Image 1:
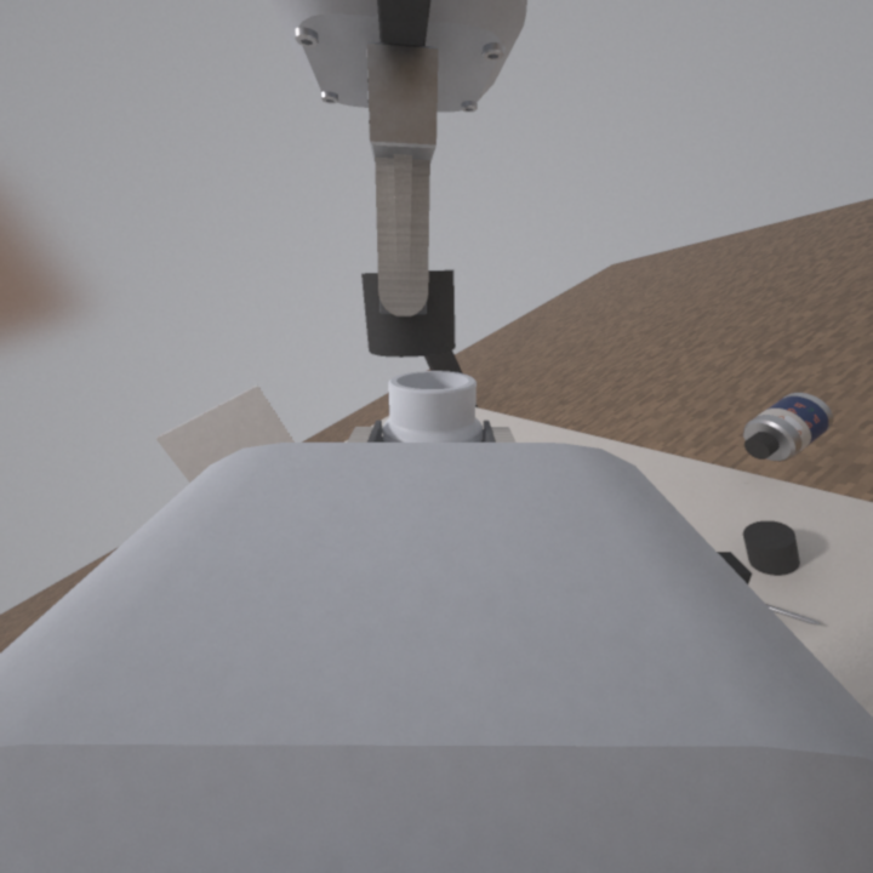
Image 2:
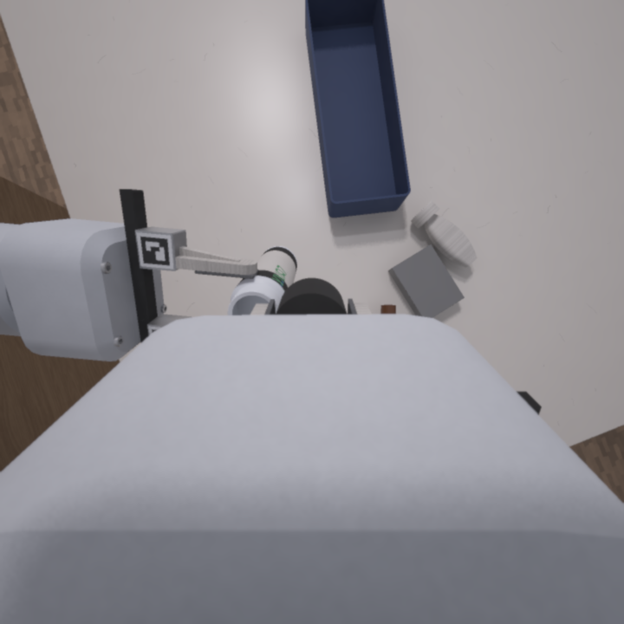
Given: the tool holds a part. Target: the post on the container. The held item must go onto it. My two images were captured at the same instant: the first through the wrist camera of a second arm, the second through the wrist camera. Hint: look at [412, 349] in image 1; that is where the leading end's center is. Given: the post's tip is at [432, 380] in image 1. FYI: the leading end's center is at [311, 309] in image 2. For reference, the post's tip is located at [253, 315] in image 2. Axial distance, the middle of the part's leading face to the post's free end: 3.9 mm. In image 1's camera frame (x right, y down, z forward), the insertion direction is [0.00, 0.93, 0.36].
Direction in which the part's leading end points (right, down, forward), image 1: [0.04, 0.93, 0.36]
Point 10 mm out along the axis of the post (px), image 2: [249, 324]
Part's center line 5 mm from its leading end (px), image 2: [311, 313]
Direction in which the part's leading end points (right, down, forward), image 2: [0.00, -0.34, 0.94]
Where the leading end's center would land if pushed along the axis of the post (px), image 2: [311, 305]
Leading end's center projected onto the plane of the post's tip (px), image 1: [412, 361]

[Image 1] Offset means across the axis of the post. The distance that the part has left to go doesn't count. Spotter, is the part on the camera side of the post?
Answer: No

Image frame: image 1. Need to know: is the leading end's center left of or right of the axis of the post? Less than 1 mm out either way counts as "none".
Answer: Left

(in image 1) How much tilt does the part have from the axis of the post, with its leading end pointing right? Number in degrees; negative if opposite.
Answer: 2

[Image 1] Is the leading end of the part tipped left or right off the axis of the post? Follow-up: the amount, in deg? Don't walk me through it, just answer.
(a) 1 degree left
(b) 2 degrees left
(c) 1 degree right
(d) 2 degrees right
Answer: d

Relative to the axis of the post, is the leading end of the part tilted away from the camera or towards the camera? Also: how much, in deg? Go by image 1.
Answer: 0 degrees
